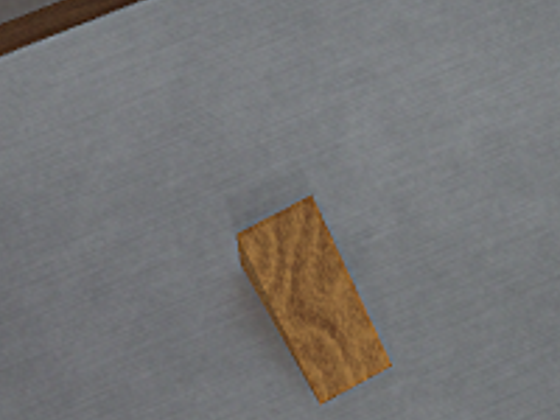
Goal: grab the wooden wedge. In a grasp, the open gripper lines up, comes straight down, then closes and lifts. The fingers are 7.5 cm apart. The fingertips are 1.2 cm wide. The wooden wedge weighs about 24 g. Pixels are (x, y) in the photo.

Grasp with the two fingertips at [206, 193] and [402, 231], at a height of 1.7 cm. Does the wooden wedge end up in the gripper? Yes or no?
No
